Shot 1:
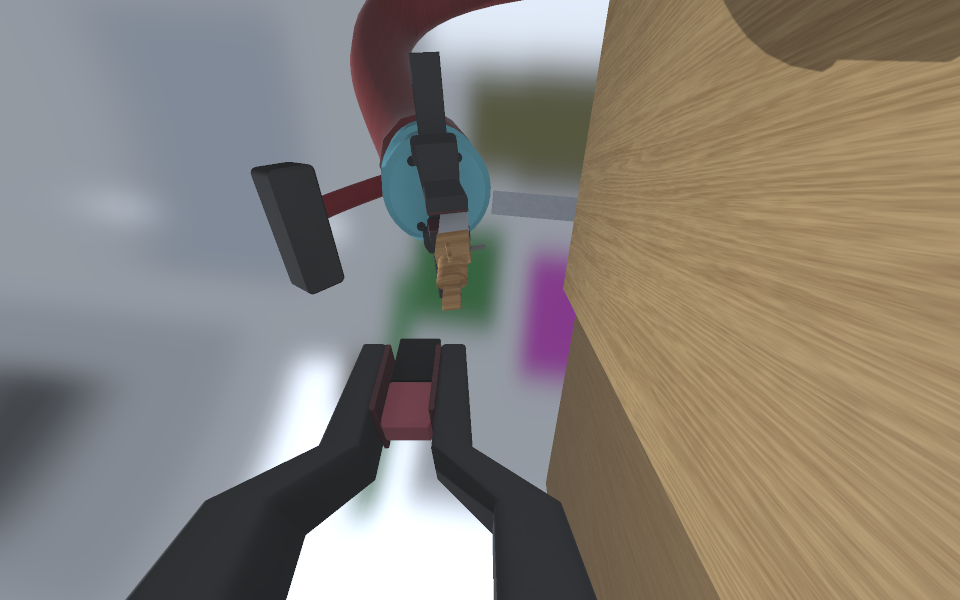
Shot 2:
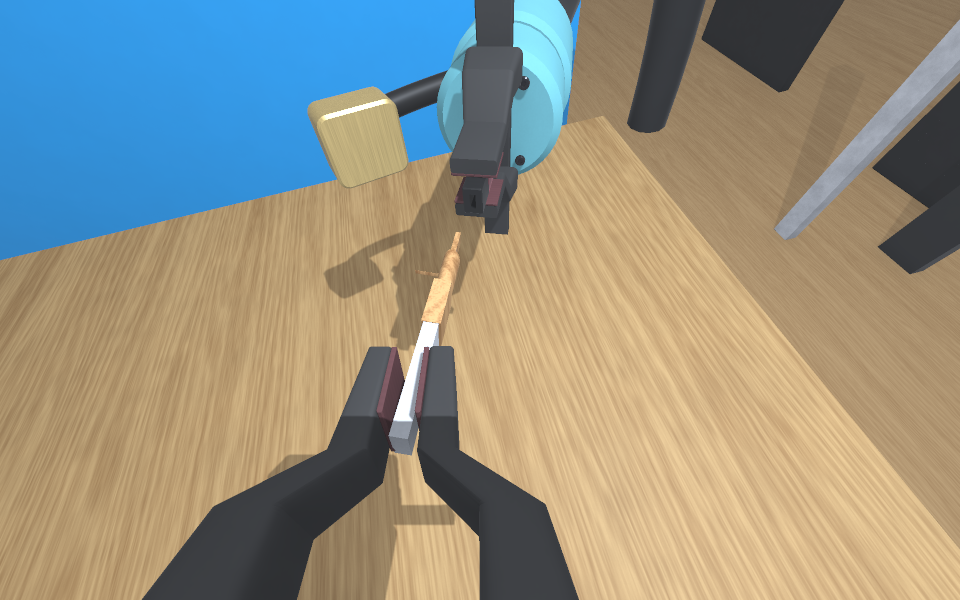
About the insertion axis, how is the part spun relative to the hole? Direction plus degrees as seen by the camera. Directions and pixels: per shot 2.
CW 7.2°
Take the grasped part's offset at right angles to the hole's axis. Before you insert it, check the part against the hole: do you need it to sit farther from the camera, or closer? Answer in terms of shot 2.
Closer
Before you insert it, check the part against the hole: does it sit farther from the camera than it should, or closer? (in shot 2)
Farther
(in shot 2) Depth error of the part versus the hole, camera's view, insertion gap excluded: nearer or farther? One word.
farther
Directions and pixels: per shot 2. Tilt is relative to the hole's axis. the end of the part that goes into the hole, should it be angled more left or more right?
right
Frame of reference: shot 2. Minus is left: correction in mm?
0.8 mm
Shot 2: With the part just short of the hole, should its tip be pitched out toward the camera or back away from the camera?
Out toward the camera
